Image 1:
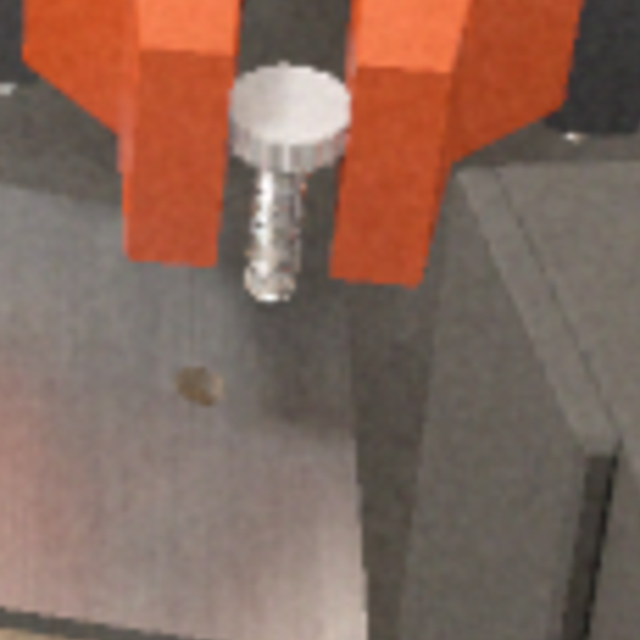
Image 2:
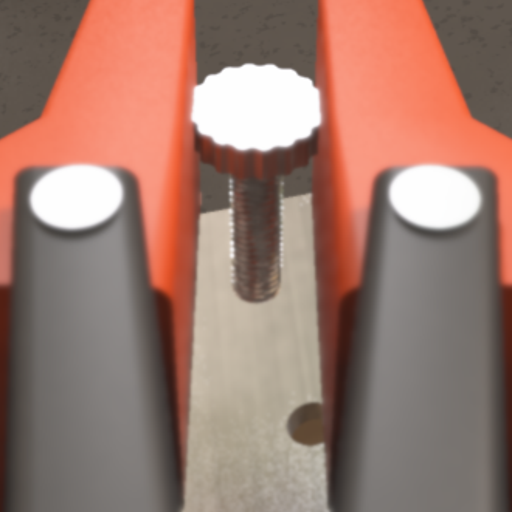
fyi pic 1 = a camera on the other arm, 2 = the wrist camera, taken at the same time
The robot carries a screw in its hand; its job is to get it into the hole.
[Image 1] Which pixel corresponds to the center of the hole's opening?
x=200, y=385

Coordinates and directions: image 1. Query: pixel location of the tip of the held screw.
x=269, y=285

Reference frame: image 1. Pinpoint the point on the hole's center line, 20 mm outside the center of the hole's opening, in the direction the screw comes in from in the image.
x=260, y=208

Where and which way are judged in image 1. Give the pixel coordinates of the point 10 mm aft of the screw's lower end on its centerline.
x=280, y=189

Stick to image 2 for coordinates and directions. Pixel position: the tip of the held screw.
x=256, y=286

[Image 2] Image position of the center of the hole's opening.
x=312, y=423

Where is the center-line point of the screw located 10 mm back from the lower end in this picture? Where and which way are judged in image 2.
x=256, y=193

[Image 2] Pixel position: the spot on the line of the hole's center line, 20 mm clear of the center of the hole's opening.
x=273, y=262

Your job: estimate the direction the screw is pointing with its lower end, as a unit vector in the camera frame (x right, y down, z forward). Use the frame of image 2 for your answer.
[0.00, 0.79, 0.61]

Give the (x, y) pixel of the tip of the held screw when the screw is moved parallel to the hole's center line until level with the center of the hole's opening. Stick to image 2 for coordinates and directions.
x=285, y=401

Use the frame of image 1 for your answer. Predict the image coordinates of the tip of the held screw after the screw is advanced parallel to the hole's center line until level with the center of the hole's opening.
x=224, y=413

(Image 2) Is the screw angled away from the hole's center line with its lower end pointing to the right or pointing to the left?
Left

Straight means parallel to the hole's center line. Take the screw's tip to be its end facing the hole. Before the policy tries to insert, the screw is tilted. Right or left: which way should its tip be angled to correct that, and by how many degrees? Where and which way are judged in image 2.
Right, 10 degrees

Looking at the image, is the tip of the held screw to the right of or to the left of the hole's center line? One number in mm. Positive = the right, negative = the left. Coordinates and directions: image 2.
-2

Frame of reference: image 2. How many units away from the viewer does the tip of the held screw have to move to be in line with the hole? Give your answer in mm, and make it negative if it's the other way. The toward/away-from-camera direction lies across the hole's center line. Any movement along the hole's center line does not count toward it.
-3

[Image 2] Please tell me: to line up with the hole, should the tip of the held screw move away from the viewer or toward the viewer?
Toward
